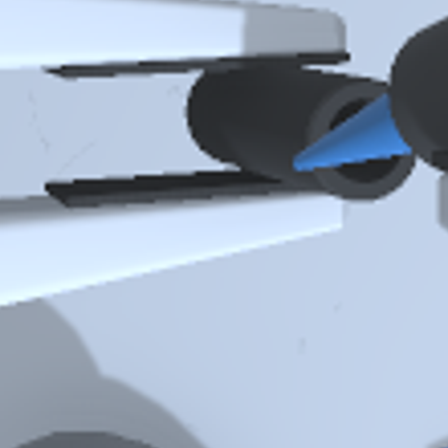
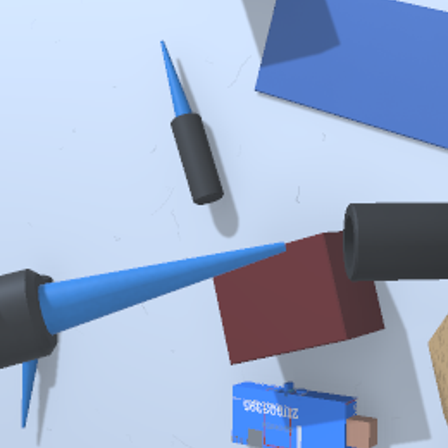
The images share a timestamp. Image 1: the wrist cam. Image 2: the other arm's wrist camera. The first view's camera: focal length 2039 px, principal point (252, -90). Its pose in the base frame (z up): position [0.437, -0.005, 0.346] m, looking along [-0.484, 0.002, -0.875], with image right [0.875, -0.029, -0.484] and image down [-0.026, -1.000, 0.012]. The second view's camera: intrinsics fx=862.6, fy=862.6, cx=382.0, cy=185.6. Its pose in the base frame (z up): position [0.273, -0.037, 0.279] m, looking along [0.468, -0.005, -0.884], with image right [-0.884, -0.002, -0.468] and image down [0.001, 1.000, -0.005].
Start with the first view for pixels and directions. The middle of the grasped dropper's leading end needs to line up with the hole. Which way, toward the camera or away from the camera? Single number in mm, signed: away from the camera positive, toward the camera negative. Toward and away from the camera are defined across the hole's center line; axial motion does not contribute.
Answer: 11.7
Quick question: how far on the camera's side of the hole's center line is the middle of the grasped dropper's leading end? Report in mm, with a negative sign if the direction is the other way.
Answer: 11.7
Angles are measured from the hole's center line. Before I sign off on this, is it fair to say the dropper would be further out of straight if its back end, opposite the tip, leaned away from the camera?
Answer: No
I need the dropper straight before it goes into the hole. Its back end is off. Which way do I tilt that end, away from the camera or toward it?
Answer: Away from the camera.
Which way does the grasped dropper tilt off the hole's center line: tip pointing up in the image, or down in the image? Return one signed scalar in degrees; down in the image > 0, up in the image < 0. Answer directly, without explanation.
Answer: 14
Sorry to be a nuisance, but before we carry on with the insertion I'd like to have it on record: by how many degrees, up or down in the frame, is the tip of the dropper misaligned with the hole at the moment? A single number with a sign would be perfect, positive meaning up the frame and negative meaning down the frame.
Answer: -14°
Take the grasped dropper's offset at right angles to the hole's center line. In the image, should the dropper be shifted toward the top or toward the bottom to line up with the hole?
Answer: Toward the top
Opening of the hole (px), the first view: (365, 140)
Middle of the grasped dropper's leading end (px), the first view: (299, 162)
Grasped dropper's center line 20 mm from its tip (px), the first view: (382, 128)
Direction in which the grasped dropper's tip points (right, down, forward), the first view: [-0.34, 0.26, 0.90]
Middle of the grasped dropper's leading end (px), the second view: (284, 246)
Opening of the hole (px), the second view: (349, 242)
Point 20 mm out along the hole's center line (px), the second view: (226, 243)
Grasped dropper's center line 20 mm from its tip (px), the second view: (149, 282)
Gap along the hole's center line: 11.8 mm
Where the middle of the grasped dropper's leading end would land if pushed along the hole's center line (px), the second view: (363, 245)
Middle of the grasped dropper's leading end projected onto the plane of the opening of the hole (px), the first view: (255, 150)
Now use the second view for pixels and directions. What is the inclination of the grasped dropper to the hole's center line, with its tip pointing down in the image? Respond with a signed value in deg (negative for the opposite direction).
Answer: -14
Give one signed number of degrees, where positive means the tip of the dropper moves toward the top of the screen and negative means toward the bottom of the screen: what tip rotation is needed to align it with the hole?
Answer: -14
